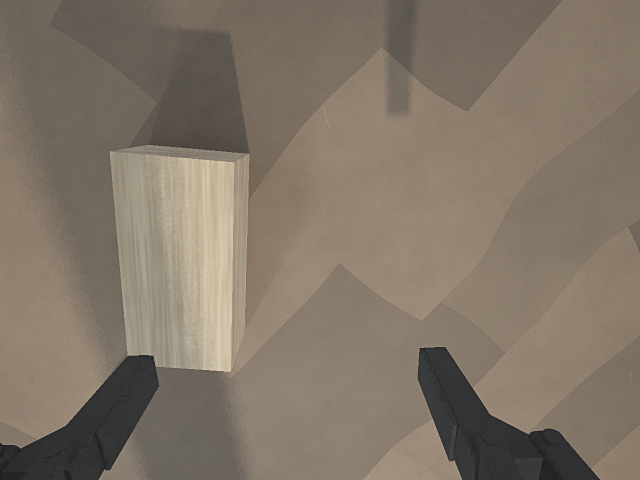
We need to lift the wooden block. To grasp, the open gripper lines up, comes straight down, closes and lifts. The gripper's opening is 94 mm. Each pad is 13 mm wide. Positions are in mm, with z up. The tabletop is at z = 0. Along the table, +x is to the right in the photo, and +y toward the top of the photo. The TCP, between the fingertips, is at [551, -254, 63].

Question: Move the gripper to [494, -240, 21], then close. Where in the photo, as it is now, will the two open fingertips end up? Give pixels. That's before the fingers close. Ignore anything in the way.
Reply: [64, 284] and [271, 278]

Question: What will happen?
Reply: It's held firmly, and lifts cleanly.
